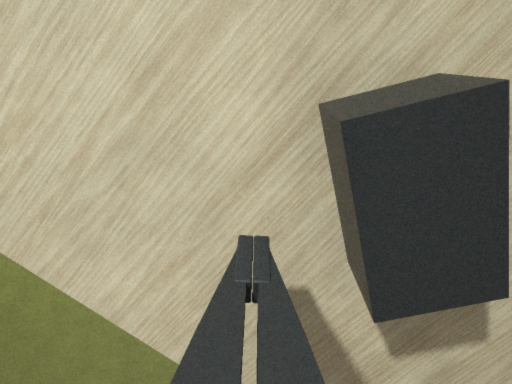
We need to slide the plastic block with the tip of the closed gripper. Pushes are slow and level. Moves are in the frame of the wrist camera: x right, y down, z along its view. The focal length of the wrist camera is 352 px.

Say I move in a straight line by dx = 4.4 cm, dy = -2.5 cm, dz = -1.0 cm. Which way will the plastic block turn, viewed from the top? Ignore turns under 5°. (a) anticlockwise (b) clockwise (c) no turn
b

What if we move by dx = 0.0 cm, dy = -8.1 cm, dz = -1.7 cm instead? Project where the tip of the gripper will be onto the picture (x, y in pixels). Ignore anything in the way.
(253, 13)

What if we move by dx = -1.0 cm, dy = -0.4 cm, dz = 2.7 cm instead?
(233, 228)
